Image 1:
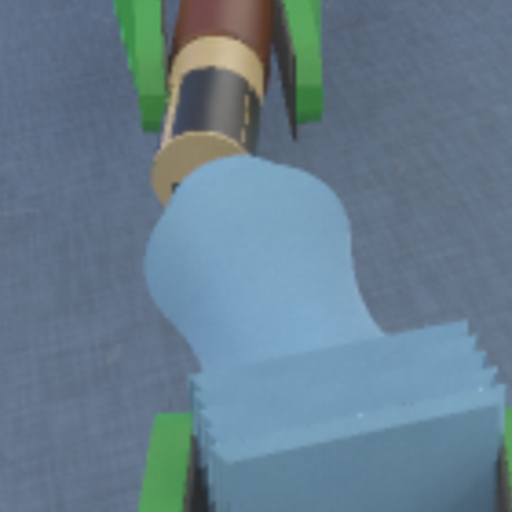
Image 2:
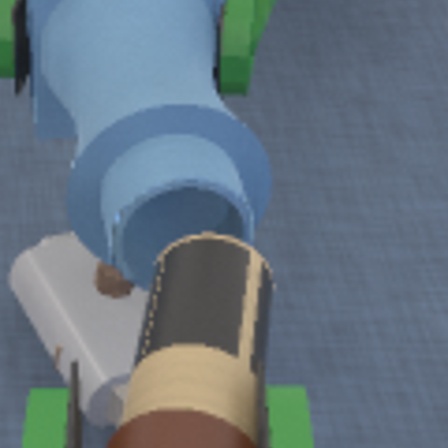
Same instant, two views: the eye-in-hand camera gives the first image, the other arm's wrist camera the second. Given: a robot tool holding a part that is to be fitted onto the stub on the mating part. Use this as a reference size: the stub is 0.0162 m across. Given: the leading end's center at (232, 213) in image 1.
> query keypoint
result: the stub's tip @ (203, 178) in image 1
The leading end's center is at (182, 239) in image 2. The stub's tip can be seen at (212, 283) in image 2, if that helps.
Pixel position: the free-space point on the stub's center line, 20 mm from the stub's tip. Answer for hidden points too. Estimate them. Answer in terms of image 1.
(192, 253)

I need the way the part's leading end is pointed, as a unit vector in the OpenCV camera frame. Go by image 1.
[-0.30, -0.51, 0.80]

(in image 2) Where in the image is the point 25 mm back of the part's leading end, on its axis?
(155, 142)

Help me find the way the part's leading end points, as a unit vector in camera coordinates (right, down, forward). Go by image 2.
[0.17, 0.54, -0.82]

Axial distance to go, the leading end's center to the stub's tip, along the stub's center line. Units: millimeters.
9.5 mm

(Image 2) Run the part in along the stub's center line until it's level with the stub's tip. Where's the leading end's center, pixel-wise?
(174, 281)

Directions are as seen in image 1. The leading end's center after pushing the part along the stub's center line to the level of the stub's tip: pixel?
(236, 179)

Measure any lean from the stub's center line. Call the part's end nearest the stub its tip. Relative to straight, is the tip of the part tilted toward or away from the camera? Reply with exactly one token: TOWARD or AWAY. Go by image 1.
AWAY

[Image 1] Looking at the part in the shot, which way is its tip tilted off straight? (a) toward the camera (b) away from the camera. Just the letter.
b

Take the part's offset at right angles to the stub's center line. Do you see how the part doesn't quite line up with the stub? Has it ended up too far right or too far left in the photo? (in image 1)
It's ended up too far right.
